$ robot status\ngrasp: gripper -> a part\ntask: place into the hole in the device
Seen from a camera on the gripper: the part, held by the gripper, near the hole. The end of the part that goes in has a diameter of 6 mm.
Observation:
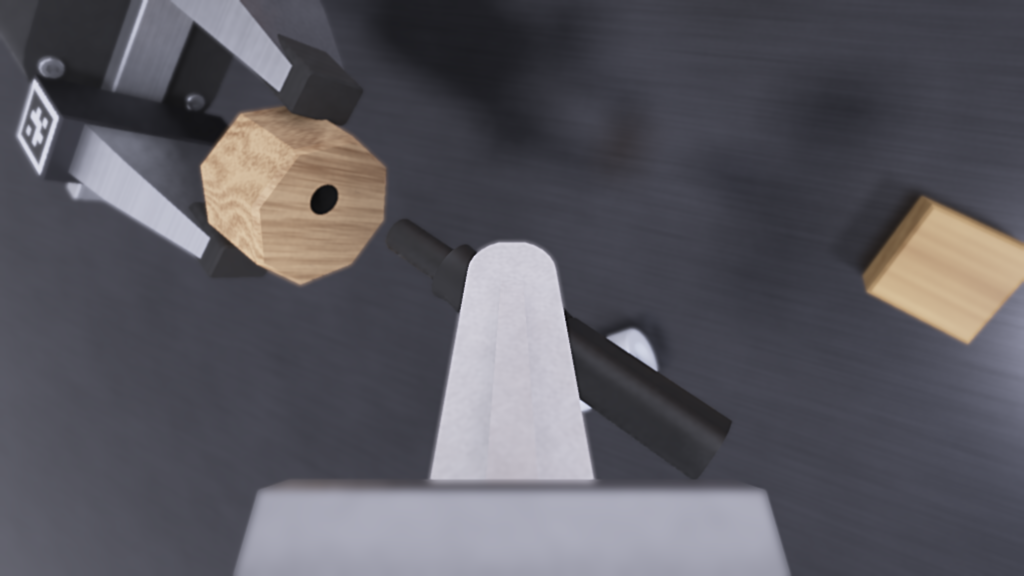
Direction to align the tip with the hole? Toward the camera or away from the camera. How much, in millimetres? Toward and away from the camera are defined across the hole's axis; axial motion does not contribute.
4.3 mm away
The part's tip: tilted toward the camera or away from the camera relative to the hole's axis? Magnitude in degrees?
7 deg toward
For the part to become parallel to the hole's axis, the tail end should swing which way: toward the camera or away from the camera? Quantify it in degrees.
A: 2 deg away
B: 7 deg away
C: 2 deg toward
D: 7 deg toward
D
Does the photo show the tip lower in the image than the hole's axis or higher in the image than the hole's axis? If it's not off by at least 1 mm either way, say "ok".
higher
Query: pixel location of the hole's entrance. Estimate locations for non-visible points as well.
(324, 199)
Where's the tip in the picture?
(398, 233)
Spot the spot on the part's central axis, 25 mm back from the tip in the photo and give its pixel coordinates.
(514, 313)
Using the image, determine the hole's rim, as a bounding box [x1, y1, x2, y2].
[309, 184, 338, 215]
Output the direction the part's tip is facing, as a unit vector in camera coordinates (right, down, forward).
[-0.78, -0.52, 0.33]
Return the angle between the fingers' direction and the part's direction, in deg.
52
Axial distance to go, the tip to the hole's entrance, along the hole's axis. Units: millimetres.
22.5 mm
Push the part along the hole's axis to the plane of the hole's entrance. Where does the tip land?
(318, 178)
